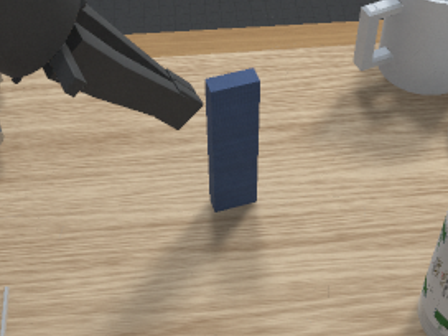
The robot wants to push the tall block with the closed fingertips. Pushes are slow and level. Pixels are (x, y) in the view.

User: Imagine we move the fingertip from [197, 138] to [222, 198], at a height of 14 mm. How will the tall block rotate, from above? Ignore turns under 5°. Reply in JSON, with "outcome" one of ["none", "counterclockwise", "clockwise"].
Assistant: {"outcome": "counterclockwise"}
